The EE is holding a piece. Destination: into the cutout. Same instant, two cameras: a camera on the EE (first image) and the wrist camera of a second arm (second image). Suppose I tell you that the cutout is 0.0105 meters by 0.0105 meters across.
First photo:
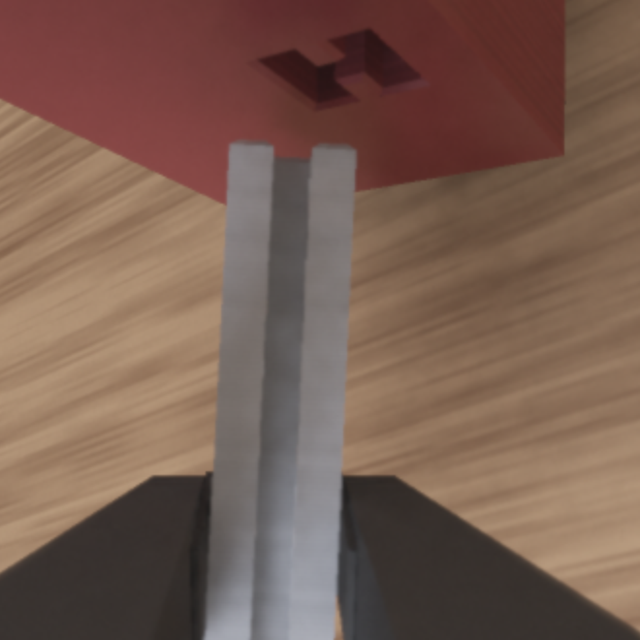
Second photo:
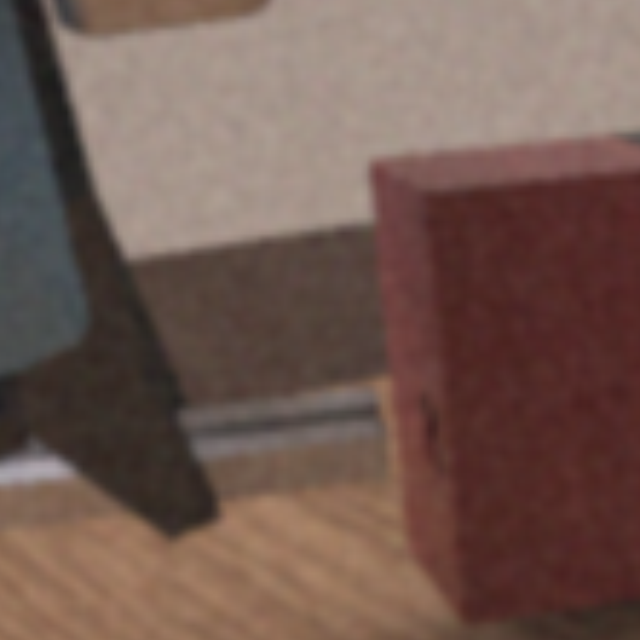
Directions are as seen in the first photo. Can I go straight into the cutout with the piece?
Not yet. Twist the piece 32.2° counterclockwise, as seen from its back end. Move the piece 3.9 mm right and 2.3 mm towards the camera. Then push it straight in.
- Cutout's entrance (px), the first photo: (339, 74)
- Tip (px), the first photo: (292, 160)
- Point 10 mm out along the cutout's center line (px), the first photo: (338, 191)
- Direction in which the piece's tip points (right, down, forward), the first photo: [0.05, -1.00, 0.04]
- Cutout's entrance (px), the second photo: (431, 434)
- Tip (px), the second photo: (383, 433)
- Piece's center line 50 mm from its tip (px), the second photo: (54, 475)
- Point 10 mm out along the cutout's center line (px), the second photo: (367, 443)
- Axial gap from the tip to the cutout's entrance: 6.6 mm
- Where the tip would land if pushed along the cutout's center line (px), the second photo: (424, 427)
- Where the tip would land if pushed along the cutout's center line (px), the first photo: (293, 85)
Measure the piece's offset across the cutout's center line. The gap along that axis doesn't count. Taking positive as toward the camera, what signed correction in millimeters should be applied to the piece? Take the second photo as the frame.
+4.4 mm
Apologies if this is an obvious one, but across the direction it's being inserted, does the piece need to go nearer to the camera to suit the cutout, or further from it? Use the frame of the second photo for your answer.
nearer
